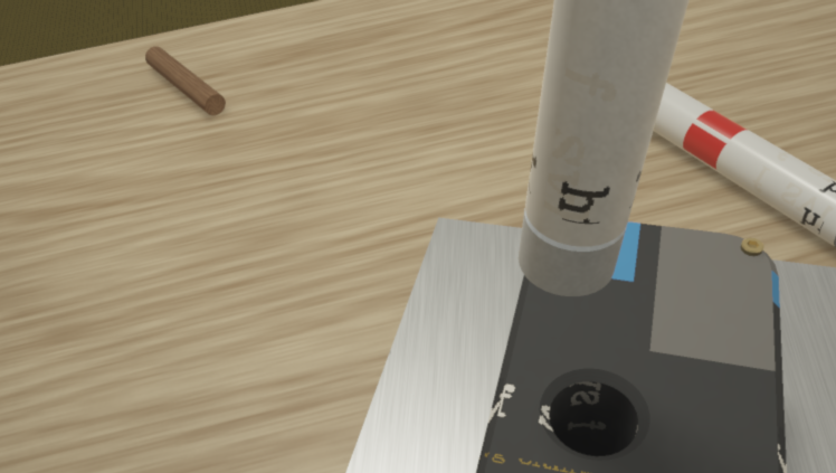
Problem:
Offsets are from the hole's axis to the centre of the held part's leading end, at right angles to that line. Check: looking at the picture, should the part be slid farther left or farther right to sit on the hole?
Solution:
Farther right
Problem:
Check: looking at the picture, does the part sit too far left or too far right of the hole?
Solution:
Too far left
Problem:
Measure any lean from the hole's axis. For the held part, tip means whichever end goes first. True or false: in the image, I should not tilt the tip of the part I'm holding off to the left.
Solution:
True
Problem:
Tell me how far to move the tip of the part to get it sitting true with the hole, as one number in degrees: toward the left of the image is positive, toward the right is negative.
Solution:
-5°
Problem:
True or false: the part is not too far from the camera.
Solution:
False
